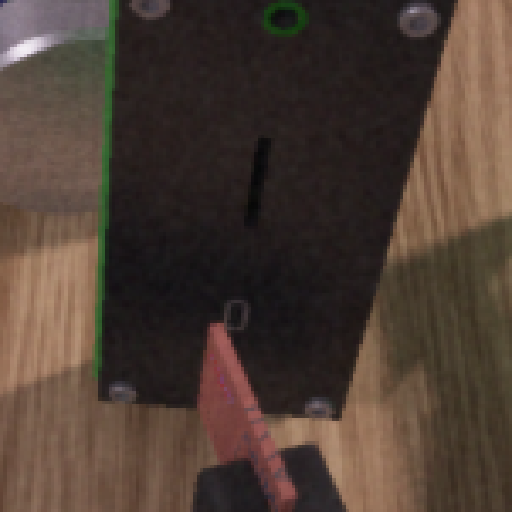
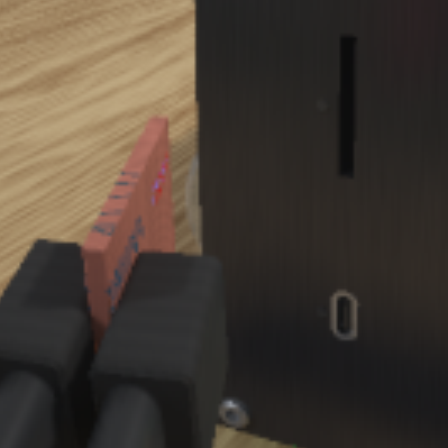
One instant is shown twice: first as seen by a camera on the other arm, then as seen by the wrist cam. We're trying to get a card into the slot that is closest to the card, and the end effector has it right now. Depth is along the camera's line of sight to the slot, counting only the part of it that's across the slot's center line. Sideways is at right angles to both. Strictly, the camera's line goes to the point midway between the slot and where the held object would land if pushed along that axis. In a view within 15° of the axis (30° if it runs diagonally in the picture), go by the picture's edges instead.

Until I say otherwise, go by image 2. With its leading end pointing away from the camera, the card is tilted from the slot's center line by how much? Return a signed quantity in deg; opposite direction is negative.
14
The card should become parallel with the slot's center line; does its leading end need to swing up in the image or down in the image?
down
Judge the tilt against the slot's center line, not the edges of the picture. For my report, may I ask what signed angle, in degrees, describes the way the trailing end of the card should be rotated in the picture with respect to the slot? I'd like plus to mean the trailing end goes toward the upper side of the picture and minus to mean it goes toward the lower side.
+16°
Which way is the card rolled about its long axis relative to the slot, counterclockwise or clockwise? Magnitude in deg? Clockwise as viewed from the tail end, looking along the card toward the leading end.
0°
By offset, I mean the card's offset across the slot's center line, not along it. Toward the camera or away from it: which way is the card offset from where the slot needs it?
Away
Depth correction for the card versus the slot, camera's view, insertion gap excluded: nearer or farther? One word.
nearer
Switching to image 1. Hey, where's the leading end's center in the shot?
(208, 366)
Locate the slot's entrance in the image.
(257, 183)
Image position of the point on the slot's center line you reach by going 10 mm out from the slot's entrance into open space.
(257, 224)
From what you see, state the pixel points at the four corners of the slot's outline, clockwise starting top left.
(257, 136), (272, 137), (257, 227), (243, 226)
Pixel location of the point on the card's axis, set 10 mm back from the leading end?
(229, 416)
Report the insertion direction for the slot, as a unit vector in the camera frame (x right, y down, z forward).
[0.08, -0.74, 0.67]
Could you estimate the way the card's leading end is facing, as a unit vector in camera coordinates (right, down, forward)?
[-0.28, -0.73, 0.62]
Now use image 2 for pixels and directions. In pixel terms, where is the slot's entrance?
(347, 108)
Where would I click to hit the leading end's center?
(164, 203)
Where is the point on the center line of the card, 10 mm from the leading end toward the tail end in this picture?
(149, 242)
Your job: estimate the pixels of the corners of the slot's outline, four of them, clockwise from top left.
(340, 34), (356, 36), (353, 178), (338, 175)
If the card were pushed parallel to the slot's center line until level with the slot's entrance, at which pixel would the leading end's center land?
(301, 101)
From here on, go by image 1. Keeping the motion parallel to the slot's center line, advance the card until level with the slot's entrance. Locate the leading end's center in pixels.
(214, 180)
